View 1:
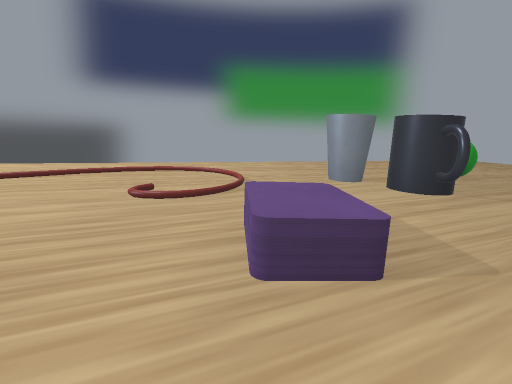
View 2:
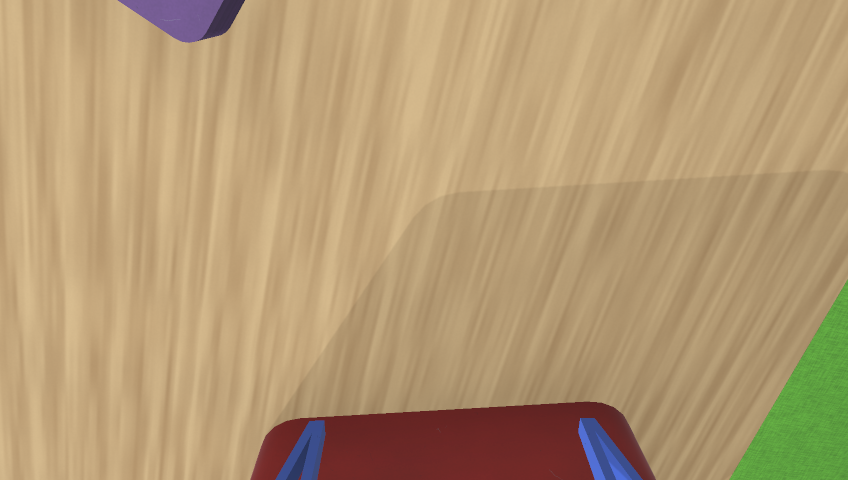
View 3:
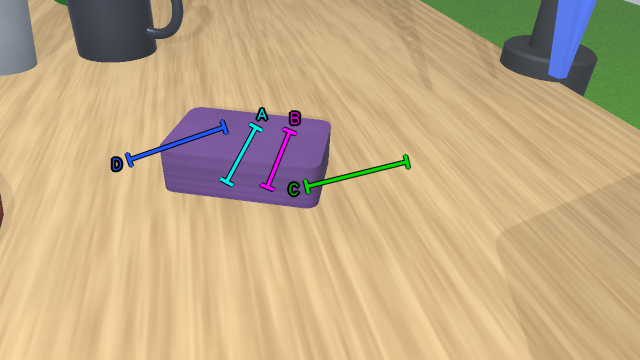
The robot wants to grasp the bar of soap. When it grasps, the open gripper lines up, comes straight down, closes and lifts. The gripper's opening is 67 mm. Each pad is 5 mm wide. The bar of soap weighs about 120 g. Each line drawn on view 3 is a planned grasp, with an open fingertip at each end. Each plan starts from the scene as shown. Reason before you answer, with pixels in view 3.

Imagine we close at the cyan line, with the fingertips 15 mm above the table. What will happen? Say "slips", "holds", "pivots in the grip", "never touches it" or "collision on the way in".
Open fingertips: (226, 181) and (255, 127)
Way in: clear.
The fingers overlap it by 12 mm from their tips.
Width at the pads: 59 mm
Once gripped, the pads press on it head-on.
Weight: about 120 g
Center of mass: (250, 154), 5 mm horizontally from the middle of where it's gripped
The pads can hold that.
Answer: holds

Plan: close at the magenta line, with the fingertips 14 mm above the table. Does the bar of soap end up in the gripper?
Open fingertips: (267, 187) and (289, 131)
Way in: clear.
The fingers overlap it by 13 mm from their tips.
Width at the pads: 59 mm
Once gripped, the pads press on it head-on.
Weight: about 120 g
Center of mass: (250, 154), 18 mm horizontally from the middle of where it's gripped
The pads can hold that.
Answer: Yes
